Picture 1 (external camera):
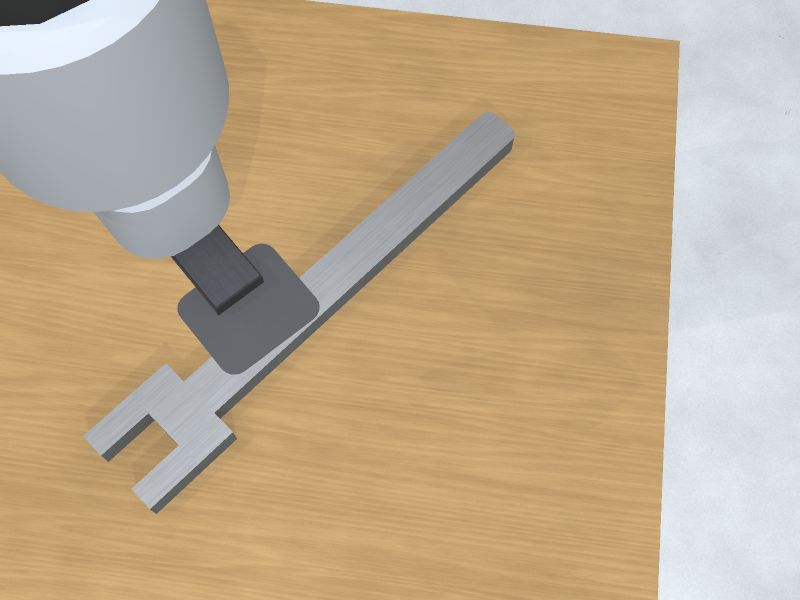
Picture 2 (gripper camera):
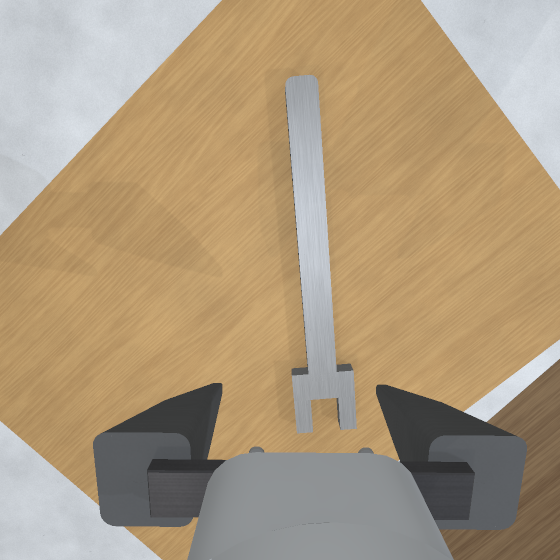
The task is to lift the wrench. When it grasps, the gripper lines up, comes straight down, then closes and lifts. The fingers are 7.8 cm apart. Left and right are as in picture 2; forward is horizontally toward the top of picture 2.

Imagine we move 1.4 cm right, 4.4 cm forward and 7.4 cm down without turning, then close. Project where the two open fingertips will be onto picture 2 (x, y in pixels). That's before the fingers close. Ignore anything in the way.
[258, 276] and [371, 276]

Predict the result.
It's held firmly, and lifts cleanly.

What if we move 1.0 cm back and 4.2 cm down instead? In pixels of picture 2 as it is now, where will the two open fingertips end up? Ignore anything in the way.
[233, 370] and [357, 371]

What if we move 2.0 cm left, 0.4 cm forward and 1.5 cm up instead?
[173, 395] and [341, 396]
